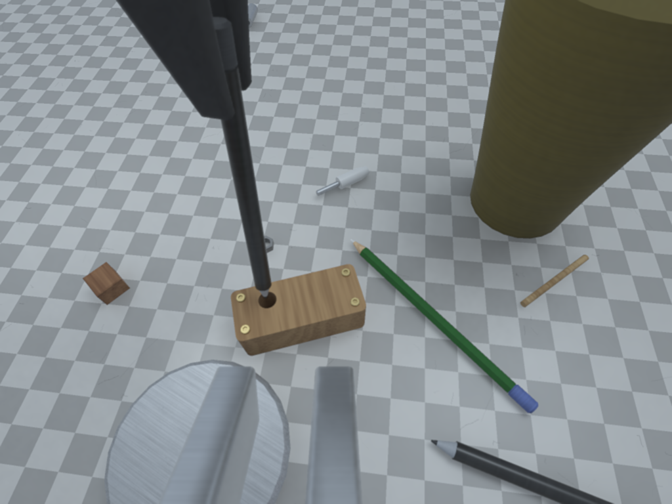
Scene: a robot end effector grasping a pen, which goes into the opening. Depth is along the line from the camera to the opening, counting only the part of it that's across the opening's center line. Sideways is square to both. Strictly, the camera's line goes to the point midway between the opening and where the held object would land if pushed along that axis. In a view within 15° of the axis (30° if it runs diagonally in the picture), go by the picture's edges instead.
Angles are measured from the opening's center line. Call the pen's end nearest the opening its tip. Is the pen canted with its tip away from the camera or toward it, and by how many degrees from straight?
Tip toward the camera, 9°

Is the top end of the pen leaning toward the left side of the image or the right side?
Right side
